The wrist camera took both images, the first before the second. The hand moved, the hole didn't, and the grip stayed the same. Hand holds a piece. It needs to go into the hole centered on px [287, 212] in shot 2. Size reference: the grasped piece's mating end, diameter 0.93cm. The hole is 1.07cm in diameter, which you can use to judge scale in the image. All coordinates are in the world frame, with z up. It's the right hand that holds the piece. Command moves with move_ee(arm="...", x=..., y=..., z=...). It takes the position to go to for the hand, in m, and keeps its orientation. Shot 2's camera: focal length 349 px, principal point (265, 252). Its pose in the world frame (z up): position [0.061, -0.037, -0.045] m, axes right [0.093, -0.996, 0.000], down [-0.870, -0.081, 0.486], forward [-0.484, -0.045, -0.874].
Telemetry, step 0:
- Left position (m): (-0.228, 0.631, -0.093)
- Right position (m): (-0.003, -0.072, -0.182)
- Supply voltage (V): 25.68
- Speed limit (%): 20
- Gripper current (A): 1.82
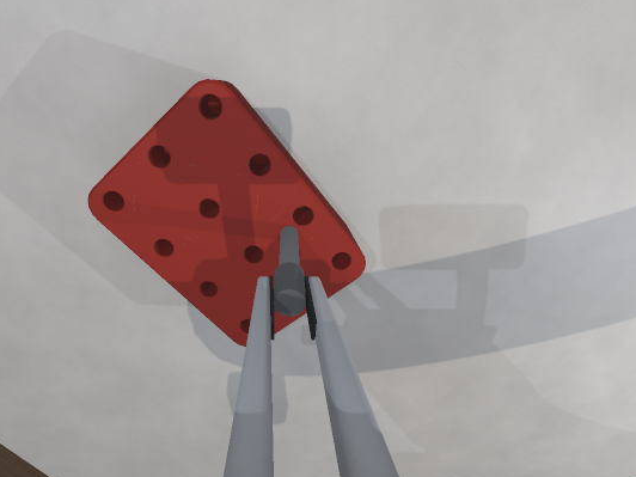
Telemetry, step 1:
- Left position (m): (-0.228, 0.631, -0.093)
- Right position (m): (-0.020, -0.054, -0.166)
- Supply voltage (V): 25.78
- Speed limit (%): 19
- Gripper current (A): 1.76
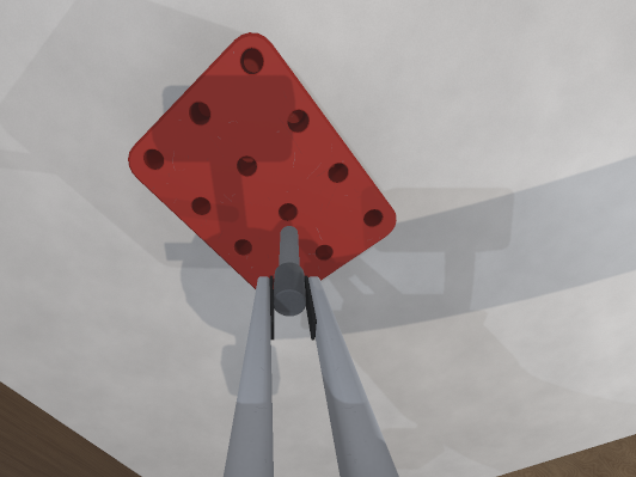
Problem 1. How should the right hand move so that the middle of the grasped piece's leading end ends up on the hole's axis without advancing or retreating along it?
move_ee(arm="right", x=-0.015, y=-0.054, z=-0.166)
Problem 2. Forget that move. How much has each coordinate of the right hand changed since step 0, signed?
(-0.017, 0.018, 0.016)
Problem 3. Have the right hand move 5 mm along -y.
move_ee(arm="right", x=-0.020, y=-0.059, z=-0.166)
